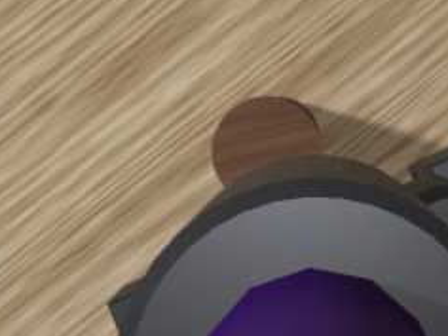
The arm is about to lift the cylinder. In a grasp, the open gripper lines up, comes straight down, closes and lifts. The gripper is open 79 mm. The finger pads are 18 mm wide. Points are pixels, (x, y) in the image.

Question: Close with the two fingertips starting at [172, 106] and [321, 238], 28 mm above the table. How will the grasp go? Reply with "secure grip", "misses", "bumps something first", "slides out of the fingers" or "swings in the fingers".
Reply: secure grip
